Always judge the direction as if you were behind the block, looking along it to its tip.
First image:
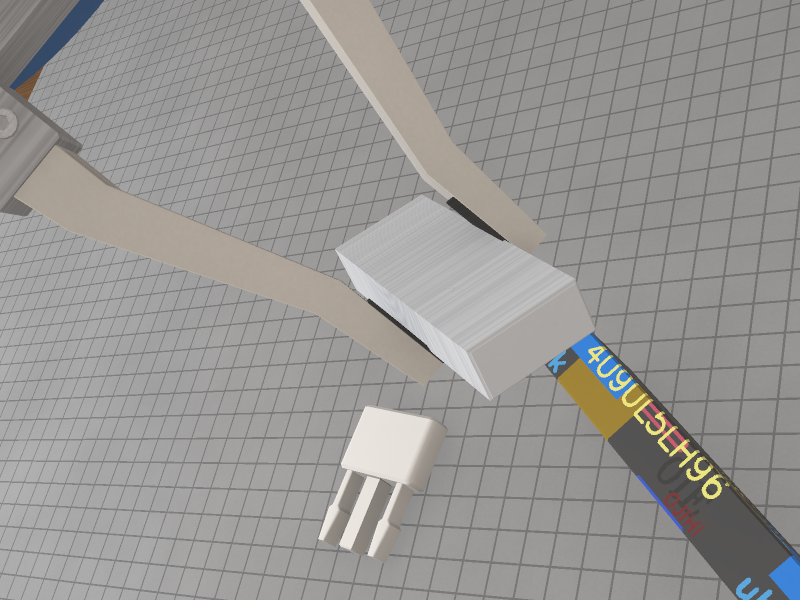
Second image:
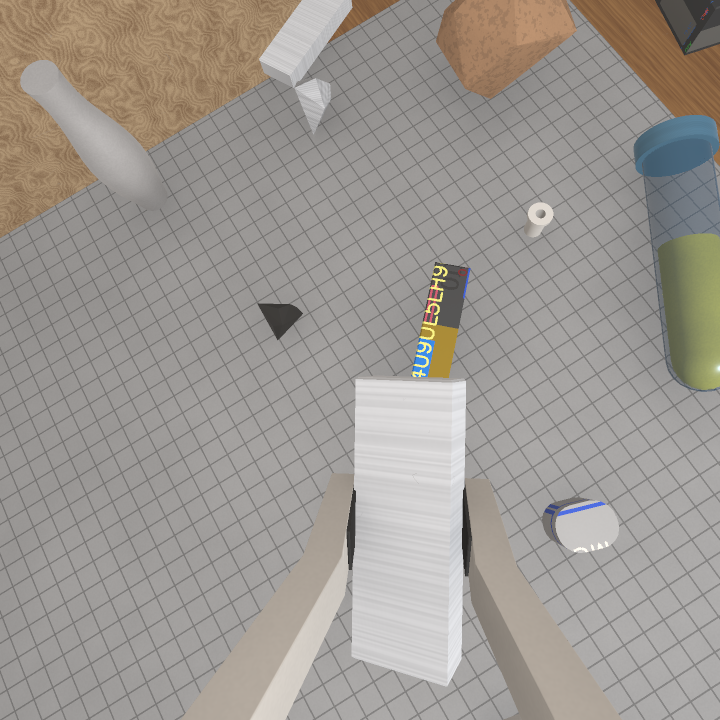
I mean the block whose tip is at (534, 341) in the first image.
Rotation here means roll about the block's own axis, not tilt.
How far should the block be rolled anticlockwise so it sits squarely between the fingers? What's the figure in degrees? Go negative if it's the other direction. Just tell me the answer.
-21

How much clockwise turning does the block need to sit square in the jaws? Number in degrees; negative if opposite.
21
